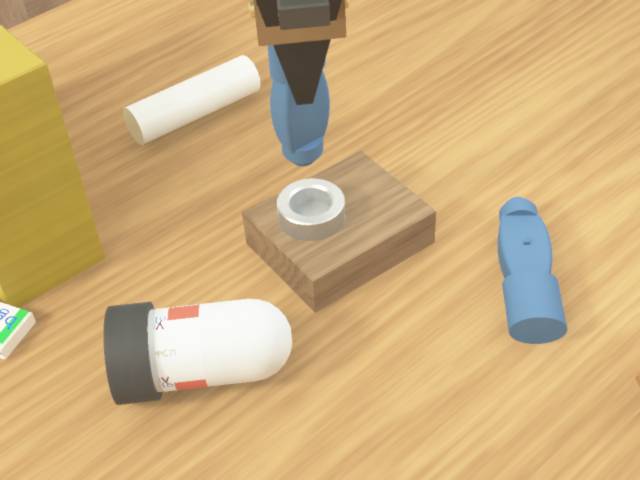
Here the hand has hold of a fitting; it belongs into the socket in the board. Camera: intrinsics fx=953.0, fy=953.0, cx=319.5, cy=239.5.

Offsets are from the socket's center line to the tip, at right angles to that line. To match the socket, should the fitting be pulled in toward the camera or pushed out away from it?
Pulled in
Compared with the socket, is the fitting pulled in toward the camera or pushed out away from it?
Pushed out
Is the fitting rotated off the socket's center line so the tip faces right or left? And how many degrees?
1.0° left
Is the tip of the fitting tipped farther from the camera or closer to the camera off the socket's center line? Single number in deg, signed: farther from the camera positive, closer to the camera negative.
5.4
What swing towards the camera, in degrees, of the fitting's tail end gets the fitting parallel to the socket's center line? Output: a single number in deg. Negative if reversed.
-5.4
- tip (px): (303, 157)
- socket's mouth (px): (310, 200)
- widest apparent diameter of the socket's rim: 42 px
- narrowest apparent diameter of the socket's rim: 29 px
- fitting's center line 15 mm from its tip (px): (301, 124)
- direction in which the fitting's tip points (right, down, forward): [0.03, 0.64, 0.77]
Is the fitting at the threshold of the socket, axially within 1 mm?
no
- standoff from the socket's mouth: 17.2 mm
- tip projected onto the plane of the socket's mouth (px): (306, 196)
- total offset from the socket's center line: 2.7 mm
